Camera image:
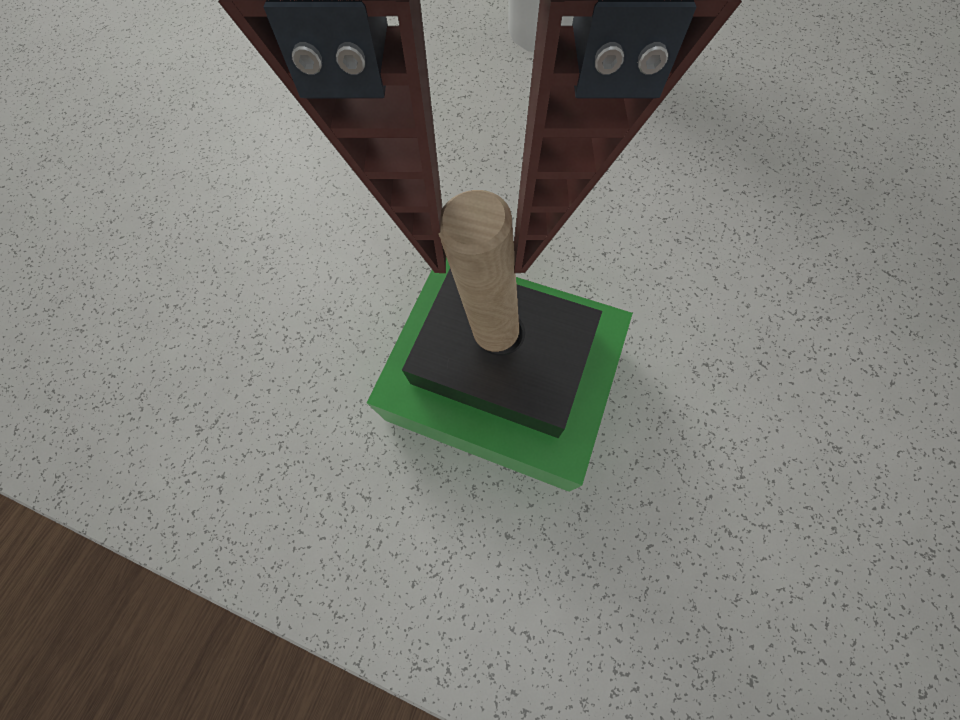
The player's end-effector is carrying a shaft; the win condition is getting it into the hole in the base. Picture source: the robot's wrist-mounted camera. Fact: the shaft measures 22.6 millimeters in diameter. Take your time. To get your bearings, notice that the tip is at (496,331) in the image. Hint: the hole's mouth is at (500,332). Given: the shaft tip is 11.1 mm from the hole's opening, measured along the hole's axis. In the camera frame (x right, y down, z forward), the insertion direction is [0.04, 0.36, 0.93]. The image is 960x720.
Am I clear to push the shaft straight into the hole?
No. Tilt the shaft's tail end 4 degrees right and 3 degrees away from the camera, pivoting on its tip. Move the shaft 2.2 mm right and 4.3 mm away from the camera. Then push it straight in.
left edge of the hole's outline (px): (478,332)
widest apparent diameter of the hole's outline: 44 px
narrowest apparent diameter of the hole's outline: 40 px
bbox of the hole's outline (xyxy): [478, 312, 522, 353]
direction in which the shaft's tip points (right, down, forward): [0.11, 0.30, 0.95]
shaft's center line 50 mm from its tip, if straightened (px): (495,276)
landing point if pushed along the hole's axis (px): (496,340)
